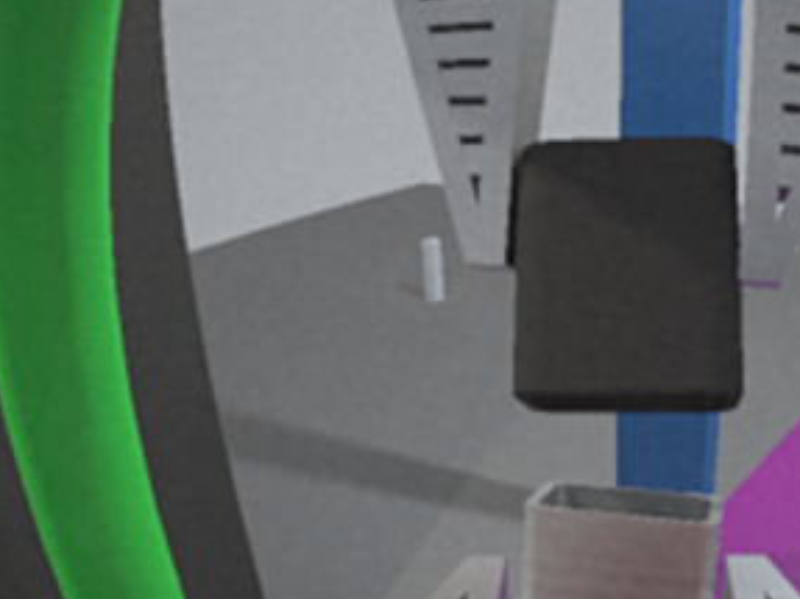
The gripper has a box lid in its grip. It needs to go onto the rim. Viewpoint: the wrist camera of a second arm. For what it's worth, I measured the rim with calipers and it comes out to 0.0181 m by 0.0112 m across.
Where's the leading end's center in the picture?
x=629, y=404
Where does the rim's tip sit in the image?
x=627, y=501
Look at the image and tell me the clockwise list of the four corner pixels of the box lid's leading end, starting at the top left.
x=505, y=393, x=747, y=392, x=735, y=413, x=532, y=414
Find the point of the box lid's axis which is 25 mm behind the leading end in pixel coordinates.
x=630, y=171
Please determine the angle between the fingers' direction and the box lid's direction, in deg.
12°
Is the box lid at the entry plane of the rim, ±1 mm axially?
no
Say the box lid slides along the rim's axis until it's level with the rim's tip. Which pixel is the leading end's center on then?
x=623, y=490
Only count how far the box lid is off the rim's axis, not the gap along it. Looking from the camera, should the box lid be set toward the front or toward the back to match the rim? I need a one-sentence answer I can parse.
It should be set toward the front.
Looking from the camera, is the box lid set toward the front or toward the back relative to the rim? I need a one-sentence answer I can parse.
It is set toward the back.
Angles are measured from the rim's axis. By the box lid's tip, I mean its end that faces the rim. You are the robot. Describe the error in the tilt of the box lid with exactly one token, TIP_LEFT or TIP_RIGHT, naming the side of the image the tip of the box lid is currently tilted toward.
TIP_RIGHT
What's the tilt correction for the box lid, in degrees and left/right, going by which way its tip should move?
4° left
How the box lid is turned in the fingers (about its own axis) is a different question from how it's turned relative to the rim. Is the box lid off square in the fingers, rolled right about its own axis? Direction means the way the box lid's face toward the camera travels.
yes
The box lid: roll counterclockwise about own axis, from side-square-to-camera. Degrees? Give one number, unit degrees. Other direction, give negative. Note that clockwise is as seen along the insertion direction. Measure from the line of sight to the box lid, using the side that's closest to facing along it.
-3
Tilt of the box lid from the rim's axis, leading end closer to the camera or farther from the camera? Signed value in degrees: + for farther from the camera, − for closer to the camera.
-16
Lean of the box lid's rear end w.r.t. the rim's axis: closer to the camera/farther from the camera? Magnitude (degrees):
farther, 16°
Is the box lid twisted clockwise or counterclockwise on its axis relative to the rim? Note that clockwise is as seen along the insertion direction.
counterclockwise
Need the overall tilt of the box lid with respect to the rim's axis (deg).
16°
